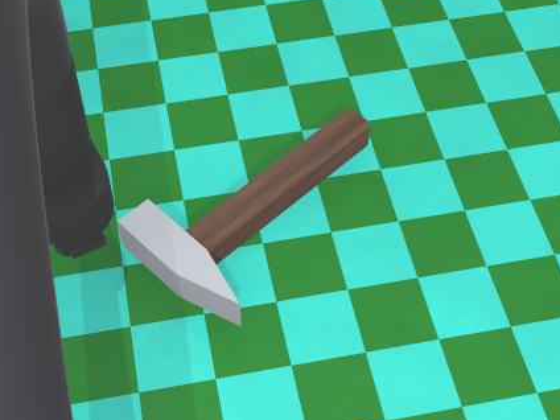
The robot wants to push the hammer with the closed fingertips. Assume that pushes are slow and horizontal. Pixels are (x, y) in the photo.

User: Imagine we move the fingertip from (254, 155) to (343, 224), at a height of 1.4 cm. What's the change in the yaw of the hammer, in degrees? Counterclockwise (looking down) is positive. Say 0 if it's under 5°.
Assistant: -42

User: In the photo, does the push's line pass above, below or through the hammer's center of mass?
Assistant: Above it

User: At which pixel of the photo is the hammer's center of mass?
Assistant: (186, 250)
